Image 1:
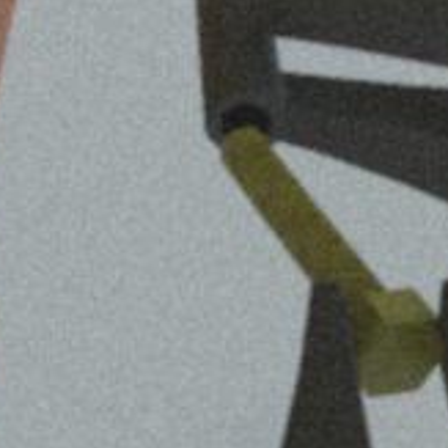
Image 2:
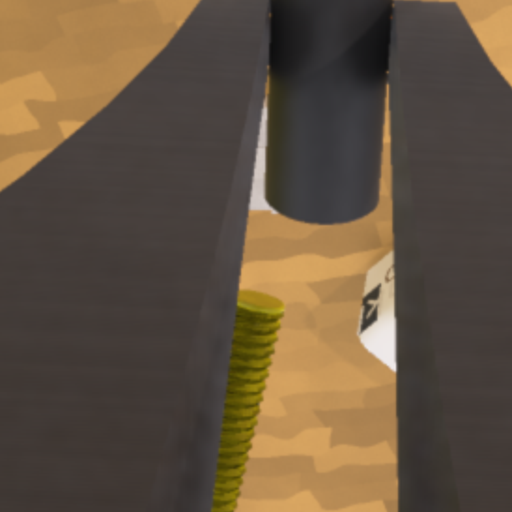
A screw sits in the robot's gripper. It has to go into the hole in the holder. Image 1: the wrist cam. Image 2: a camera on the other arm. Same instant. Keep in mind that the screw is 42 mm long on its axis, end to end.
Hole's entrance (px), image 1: (246, 124)
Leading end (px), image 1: (241, 148)
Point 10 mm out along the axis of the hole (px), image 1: (251, 174)
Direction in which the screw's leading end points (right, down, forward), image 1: [-0.30, -0.39, 0.87]
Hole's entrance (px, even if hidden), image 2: (321, 199)
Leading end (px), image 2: (257, 298)
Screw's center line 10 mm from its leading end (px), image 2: (234, 394)
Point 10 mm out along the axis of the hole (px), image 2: (316, 292)
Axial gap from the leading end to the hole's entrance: 12 mm
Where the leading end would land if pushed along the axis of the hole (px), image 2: (261, 186)
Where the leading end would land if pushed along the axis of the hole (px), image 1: (234, 86)
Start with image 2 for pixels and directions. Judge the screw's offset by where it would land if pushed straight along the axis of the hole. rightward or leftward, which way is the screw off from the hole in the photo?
leftward
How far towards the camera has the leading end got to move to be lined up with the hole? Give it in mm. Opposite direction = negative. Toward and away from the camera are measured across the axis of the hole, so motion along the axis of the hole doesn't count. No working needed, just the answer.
2
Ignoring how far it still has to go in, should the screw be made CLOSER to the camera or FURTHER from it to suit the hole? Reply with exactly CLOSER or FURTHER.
CLOSER
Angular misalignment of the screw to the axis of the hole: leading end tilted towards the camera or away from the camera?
Away
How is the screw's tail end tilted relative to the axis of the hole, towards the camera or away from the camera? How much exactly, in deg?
16° towards
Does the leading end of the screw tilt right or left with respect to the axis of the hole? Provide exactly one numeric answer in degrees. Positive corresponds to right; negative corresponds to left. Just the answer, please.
11
